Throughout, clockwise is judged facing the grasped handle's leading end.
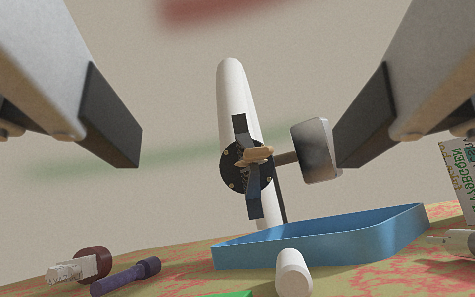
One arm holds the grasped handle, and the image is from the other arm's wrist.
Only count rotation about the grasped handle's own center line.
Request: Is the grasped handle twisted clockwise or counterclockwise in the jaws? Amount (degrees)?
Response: Clockwise, 2.4 deg

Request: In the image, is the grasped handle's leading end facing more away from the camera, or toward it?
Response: Toward
